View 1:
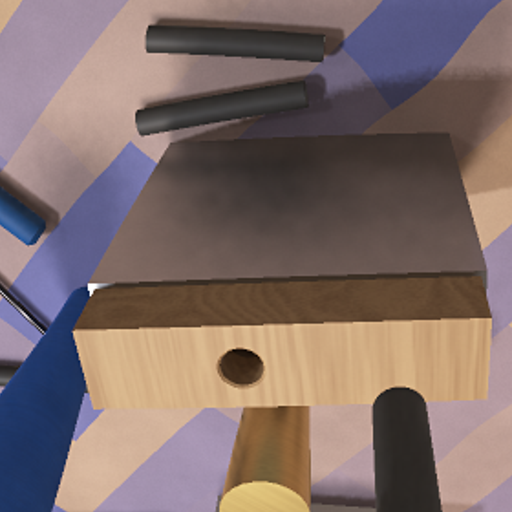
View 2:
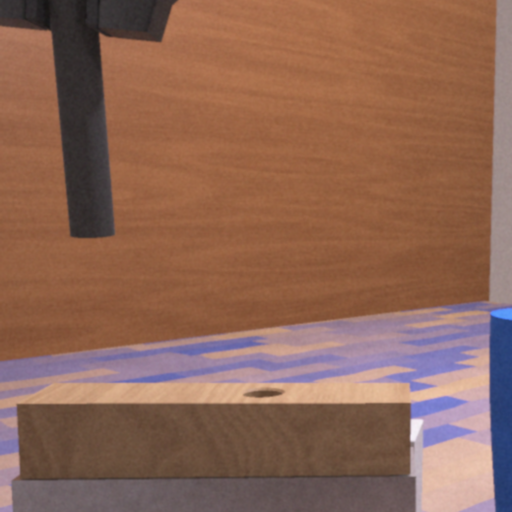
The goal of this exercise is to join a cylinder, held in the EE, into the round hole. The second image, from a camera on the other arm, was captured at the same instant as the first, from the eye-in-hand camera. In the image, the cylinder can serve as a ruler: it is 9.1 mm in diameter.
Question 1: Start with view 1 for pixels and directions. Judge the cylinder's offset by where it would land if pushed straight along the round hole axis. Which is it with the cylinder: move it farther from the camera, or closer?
Move it farther from the camera, 23 mm.

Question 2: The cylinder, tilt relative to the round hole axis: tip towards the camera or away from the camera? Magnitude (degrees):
away, 6°

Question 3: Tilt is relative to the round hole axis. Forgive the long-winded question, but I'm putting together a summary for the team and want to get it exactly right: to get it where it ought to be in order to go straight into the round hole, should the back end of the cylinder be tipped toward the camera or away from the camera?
Away

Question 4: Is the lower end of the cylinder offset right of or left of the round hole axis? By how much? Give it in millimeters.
right, 30 mm

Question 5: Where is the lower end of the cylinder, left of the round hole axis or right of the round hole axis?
right
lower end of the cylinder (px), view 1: (399, 410)
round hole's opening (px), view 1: (241, 368)
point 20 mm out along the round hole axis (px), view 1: (230, 426)
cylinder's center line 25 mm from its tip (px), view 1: (408, 505)
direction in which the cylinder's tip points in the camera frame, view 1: [-0.07, -0.43, 0.90]
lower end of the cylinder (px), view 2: (92, 235)
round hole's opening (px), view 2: (262, 392)
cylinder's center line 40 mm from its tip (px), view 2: (76, 44)
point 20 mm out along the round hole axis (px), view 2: (261, 313)
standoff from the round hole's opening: 40 mm
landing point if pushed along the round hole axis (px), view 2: (99, 411)
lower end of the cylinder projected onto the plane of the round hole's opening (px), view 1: (391, 289)

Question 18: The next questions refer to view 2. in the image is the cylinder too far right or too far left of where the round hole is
too far left

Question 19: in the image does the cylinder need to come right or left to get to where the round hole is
right
